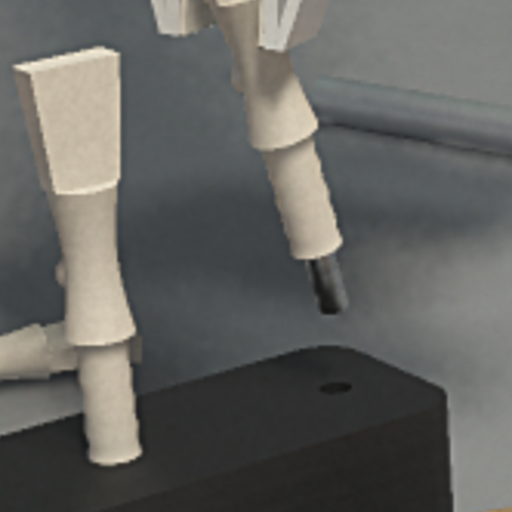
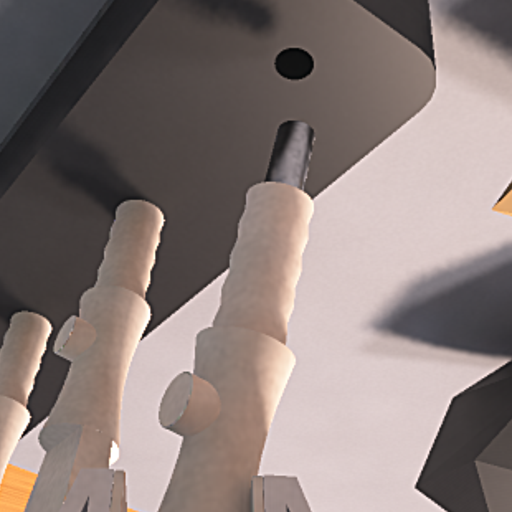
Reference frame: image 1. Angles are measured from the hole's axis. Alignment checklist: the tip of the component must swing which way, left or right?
left
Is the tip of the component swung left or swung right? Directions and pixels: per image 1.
It's swung right.
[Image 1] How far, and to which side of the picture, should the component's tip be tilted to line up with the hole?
11° to the left
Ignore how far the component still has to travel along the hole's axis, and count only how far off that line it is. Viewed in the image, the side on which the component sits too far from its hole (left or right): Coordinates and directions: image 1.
Right
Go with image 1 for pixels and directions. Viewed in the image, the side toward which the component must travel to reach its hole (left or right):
Left
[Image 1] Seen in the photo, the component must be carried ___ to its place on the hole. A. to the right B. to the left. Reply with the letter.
B
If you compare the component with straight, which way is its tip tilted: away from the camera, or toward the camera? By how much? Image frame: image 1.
Away from the camera, 8 degrees
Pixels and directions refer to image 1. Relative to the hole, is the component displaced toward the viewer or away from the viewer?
Toward the viewer
